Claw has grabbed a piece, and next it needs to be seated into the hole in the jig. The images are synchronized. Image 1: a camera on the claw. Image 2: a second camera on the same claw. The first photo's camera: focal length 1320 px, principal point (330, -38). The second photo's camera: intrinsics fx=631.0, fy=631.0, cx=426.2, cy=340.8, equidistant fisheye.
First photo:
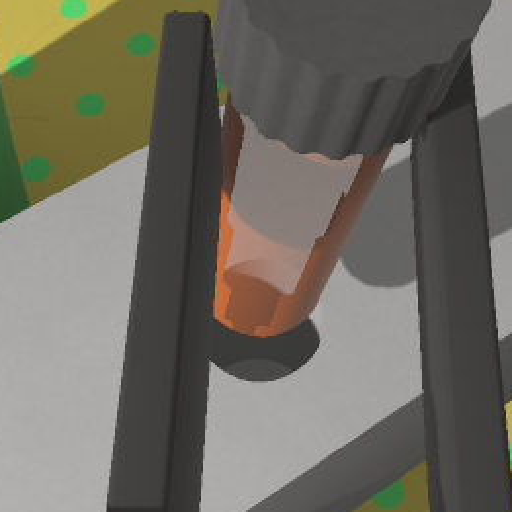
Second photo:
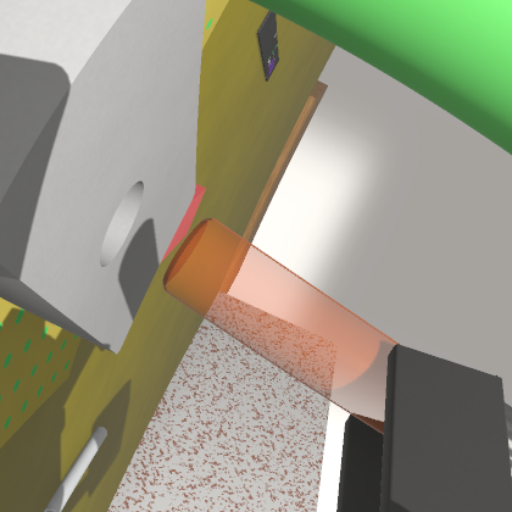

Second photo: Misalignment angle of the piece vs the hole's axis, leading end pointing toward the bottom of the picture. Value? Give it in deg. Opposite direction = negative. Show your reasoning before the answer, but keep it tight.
Leading end at (185, 251)
30 mm back along its center line: (329, 349)
If it were straight, that would be at (342, 324)
The difference has a component of 27.9 px toward the bottom of the picture
At about 5.79 px/mm, that's 27.9 / 5.79 = 4.8 mm
Its back end leans asin(4.8 / 30) = 9° that way, so its leading end points toward the top of the picture
So: -9
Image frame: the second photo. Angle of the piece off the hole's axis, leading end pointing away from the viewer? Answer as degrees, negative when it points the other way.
+3
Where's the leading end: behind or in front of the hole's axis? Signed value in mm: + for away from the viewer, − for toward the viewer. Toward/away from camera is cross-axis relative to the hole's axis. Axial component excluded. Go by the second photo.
0.0
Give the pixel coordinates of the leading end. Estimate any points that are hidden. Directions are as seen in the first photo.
(260, 274)
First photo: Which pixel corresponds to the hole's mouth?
(260, 318)
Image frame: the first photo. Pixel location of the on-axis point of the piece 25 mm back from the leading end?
(283, 202)
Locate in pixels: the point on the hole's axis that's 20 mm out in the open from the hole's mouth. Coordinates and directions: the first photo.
(262, 245)
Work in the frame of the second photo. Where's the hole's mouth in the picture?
(122, 224)
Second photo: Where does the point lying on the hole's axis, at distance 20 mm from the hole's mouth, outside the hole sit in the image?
(224, 271)
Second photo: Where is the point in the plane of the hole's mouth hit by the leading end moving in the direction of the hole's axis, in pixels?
(122, 222)
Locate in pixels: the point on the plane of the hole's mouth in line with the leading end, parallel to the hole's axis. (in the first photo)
(258, 317)
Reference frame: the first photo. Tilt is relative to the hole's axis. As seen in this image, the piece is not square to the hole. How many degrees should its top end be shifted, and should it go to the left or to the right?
5 degrees, to the left
